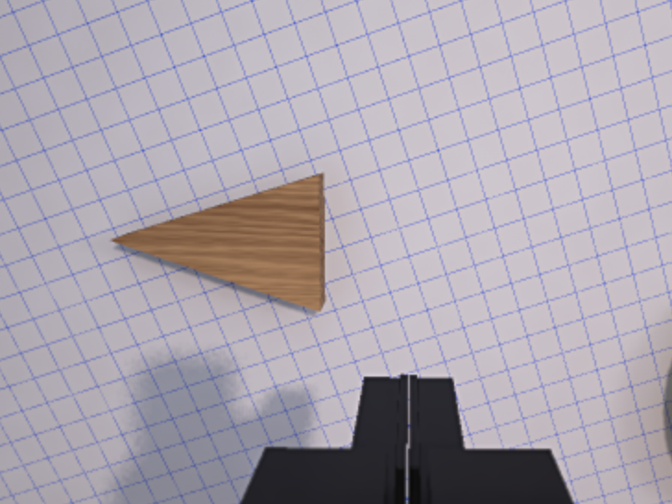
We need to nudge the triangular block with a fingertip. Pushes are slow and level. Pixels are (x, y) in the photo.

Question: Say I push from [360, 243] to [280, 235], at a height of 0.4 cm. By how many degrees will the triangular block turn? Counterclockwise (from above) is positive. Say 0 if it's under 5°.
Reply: 0
